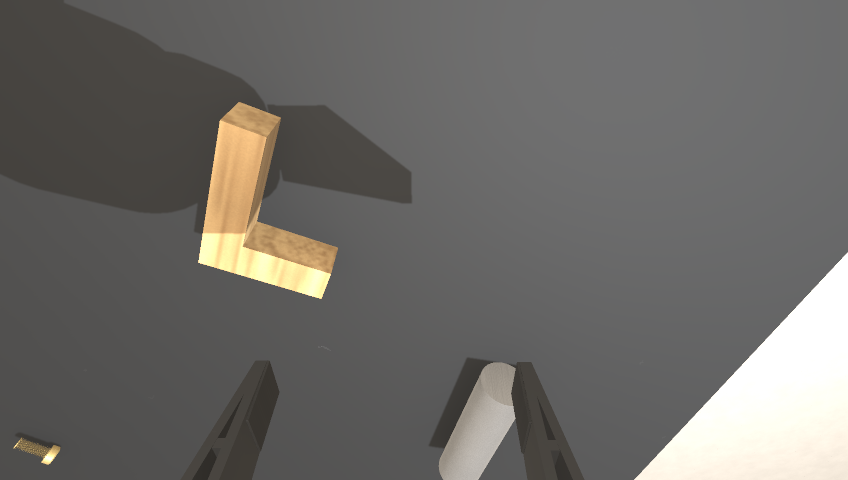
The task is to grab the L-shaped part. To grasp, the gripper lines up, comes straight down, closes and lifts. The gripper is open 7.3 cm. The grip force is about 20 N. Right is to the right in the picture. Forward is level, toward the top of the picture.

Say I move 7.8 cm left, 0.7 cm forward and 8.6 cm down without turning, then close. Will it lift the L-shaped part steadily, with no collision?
Yes.

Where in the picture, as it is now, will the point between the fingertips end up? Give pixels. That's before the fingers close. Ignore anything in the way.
(235, 208)

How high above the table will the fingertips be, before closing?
0.5 cm
